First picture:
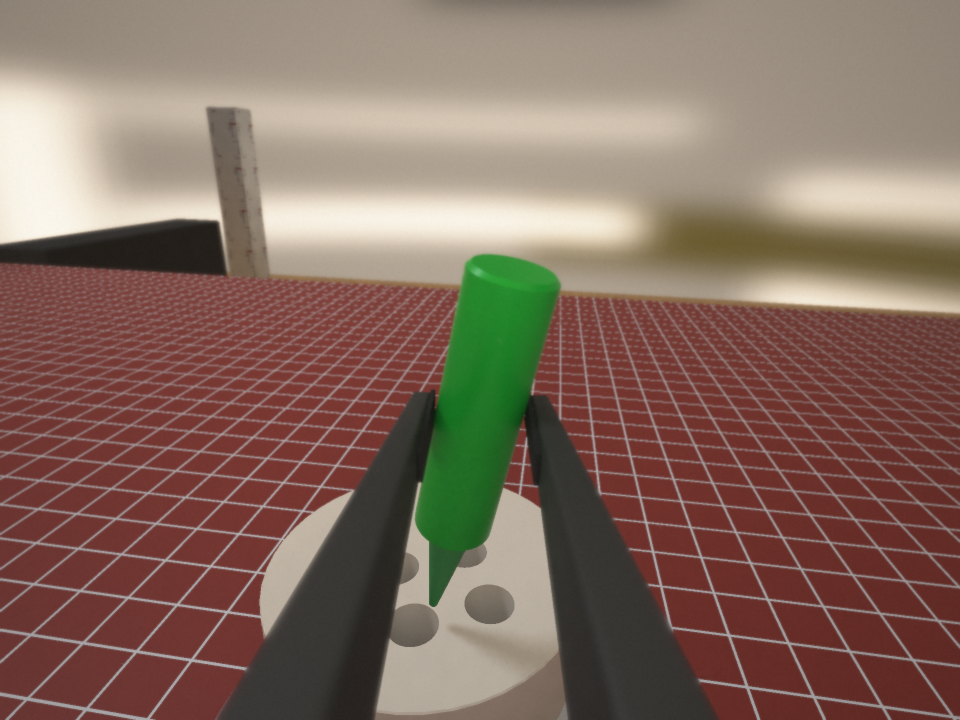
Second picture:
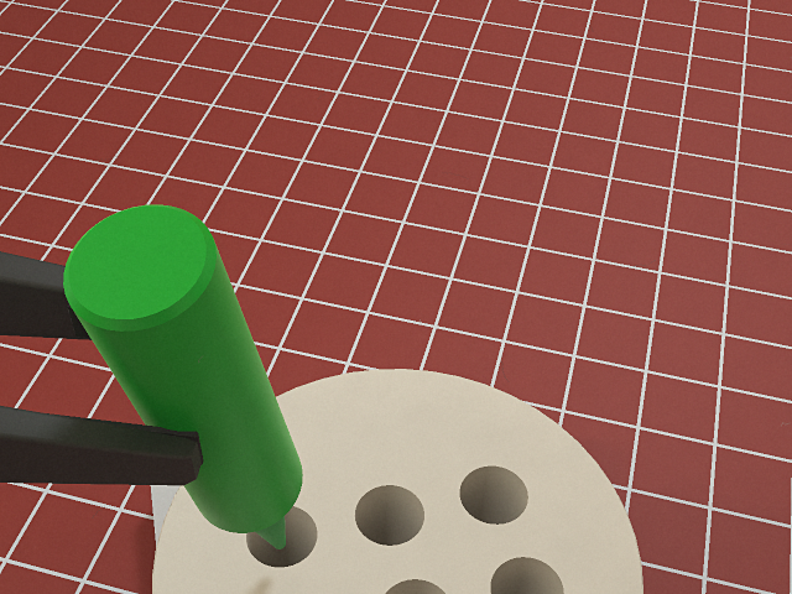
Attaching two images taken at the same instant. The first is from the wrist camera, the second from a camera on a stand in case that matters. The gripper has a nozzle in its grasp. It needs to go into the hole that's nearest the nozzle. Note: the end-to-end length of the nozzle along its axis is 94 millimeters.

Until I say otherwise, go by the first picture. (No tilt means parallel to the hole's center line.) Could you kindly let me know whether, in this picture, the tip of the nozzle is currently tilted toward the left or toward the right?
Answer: The tip is tilted toward the left.
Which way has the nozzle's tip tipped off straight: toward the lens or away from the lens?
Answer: Away from the lens, by 6°.
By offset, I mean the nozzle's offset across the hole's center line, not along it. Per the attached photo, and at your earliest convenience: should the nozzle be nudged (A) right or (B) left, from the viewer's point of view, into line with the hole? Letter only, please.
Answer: B
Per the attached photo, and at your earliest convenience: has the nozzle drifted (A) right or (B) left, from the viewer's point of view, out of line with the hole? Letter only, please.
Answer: A
